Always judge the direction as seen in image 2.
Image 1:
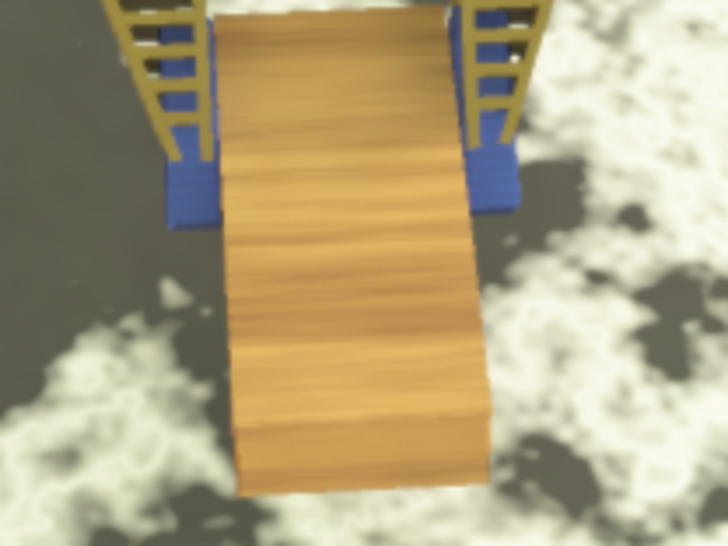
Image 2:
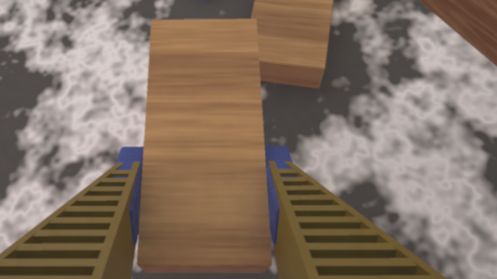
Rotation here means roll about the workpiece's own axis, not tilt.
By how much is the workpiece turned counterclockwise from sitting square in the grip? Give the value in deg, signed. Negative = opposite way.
0
